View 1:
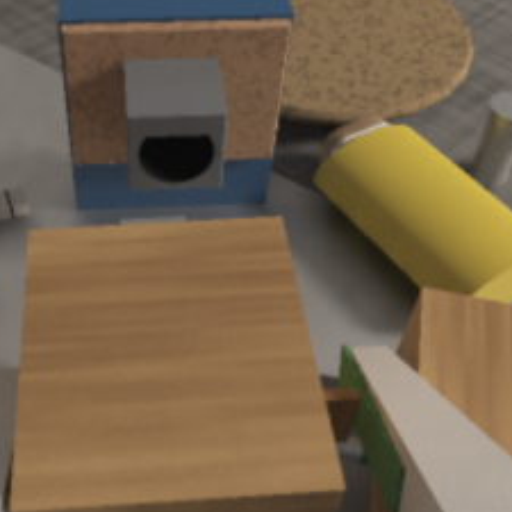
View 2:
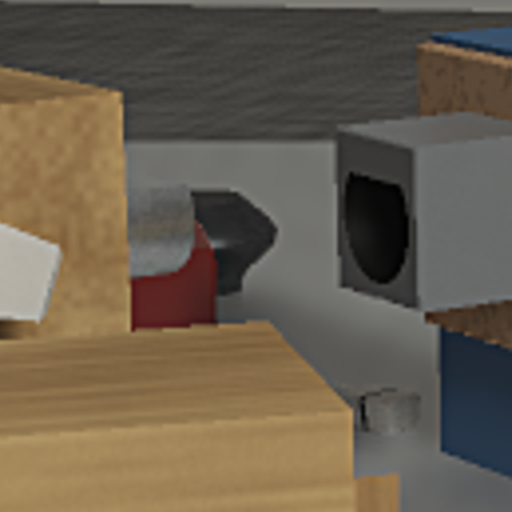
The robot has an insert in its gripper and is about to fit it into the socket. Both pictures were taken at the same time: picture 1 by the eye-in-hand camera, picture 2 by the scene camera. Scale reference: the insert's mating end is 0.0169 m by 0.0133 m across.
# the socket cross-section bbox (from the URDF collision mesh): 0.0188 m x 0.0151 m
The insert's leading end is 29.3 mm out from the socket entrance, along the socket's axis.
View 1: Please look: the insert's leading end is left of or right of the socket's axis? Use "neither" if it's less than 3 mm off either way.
left
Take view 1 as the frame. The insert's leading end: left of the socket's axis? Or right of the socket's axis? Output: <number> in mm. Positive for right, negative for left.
-7.1
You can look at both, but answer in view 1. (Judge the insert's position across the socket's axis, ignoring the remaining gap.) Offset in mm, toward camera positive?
3.8 mm
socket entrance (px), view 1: (176, 154)
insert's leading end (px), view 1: (152, 233)
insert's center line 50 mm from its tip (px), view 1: (169, 441)
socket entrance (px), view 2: (375, 218)
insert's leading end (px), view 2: (168, 212)
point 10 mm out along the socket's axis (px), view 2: (314, 226)
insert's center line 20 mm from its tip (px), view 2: (39, 228)
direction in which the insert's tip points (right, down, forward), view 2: [0.85, -0.08, 0.52]
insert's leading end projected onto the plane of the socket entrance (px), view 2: (349, 189)
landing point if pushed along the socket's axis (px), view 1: (146, 145)
